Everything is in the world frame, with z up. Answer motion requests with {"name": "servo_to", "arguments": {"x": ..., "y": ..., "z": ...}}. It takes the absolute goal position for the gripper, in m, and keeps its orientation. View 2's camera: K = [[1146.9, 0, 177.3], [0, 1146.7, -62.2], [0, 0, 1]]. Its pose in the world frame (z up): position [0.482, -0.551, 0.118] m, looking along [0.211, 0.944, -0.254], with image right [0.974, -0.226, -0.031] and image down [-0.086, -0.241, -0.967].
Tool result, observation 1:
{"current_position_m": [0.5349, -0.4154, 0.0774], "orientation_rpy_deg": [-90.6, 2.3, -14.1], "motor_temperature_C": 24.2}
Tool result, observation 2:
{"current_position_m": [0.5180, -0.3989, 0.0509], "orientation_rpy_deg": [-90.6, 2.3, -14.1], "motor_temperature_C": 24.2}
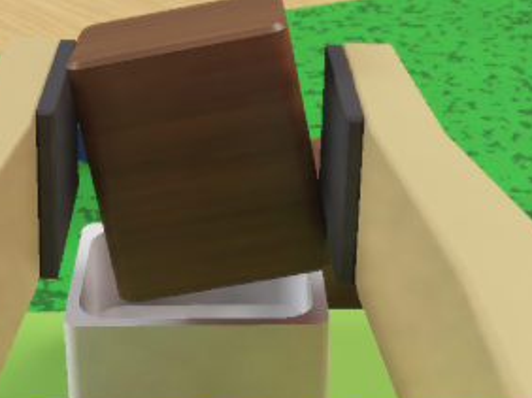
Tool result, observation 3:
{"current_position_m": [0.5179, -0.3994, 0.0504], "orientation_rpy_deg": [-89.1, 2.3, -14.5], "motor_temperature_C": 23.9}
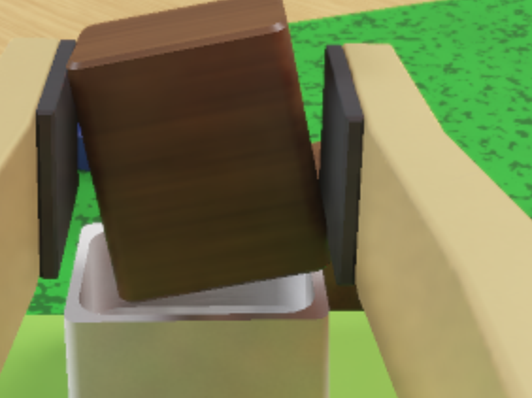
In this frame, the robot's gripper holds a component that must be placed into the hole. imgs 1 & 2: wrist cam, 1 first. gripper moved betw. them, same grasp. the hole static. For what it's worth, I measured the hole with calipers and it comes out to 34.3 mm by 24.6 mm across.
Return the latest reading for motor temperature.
23.9 C

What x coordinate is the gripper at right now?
0.5179

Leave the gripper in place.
{"name": "servo_to", "arguments": {"x": 0.5179, "y": -0.3994, "z": 0.0504}}

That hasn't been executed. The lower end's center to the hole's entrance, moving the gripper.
{"name": "servo_to", "arguments": {"x": 0.5149, "y": -0.3935, "z": 0.0455}}

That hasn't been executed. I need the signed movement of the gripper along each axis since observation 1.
[-0.0170, 0.0160, -0.0270]
